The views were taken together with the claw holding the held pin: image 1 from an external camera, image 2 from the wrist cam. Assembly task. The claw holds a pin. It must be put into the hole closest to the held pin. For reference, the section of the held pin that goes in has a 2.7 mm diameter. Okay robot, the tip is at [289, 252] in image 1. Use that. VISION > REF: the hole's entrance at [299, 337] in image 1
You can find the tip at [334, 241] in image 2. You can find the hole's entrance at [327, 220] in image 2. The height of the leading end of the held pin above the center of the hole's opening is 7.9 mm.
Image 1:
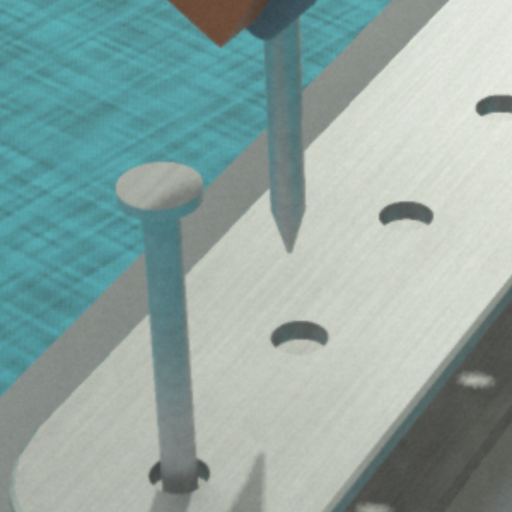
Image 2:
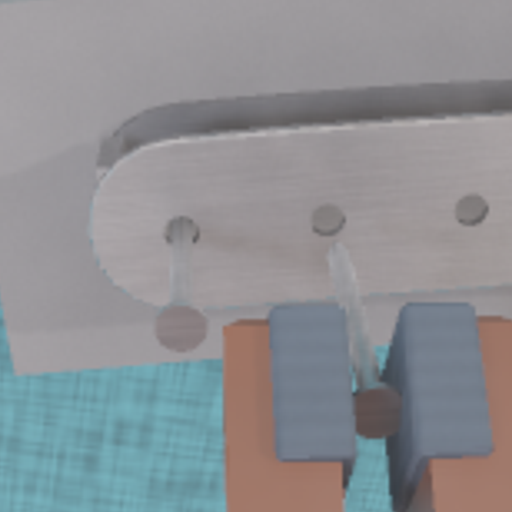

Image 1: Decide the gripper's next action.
It's lined up and straight, so guide it straight in.

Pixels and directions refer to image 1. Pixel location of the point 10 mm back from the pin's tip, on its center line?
[285, 142]

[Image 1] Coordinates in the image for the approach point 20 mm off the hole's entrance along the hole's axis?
[292, 120]

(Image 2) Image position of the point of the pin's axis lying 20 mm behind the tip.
[354, 320]

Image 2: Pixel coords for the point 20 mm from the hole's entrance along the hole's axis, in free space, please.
[345, 292]

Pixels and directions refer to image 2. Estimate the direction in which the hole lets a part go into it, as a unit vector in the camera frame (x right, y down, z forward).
[0.00, -0.53, 0.85]

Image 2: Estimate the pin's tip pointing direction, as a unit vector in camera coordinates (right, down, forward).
[0.01, -0.53, 0.85]

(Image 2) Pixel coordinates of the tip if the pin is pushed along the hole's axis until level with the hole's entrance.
[328, 215]

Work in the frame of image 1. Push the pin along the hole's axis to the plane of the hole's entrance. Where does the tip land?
[292, 334]
